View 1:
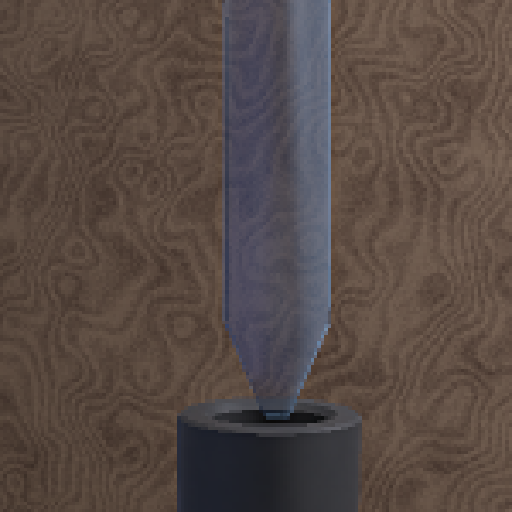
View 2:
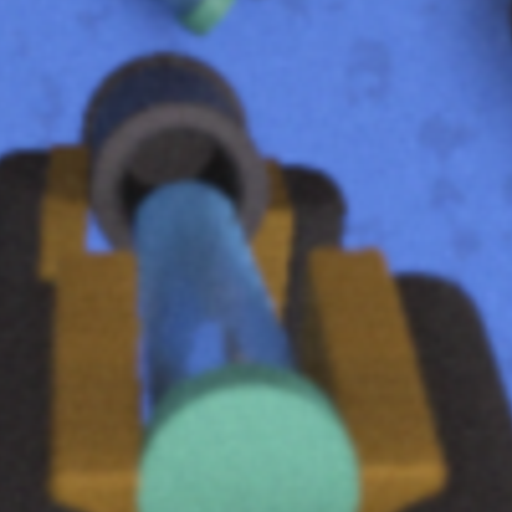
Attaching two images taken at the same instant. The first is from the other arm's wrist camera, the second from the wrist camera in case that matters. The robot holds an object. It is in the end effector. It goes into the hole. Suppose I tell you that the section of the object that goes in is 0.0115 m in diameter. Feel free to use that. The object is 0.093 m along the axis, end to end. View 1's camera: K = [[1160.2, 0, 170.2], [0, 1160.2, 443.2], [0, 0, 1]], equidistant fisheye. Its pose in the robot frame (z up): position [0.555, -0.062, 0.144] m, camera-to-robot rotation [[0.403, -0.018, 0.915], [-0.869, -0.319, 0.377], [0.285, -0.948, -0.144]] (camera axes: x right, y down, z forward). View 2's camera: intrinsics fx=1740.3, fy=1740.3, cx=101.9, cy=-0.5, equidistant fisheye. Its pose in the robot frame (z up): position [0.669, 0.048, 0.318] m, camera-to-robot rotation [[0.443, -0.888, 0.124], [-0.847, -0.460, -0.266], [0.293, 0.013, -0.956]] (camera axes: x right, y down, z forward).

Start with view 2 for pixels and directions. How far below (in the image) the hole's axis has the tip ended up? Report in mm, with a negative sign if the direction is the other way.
2.9
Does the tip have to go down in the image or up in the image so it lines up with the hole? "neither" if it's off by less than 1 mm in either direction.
up
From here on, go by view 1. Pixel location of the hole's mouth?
(270, 412)
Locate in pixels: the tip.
(276, 415)
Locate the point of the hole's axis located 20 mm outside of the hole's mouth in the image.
(271, 233)
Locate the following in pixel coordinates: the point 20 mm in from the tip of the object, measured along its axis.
(277, 232)
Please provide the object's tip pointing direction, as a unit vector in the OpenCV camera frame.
[0.00, 0.98, 0.21]
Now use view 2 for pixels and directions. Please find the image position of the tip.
(181, 216)
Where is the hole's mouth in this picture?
(179, 191)
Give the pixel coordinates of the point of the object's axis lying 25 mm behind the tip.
(192, 262)
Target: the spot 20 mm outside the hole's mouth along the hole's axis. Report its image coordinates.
(187, 224)
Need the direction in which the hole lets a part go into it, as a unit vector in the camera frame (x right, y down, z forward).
[0.00, -0.06, 1.00]
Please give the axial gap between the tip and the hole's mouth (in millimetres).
0.2
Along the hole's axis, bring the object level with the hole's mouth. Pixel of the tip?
(181, 216)
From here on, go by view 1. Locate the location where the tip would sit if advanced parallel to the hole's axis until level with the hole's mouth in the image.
(276, 417)
